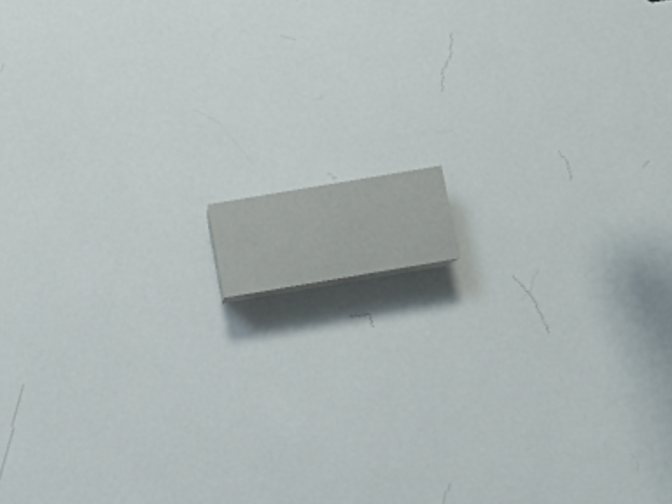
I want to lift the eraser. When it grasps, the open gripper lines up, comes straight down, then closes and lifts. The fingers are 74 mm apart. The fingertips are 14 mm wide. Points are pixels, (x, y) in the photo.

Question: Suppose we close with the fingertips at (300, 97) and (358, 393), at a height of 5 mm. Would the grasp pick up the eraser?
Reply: Yes
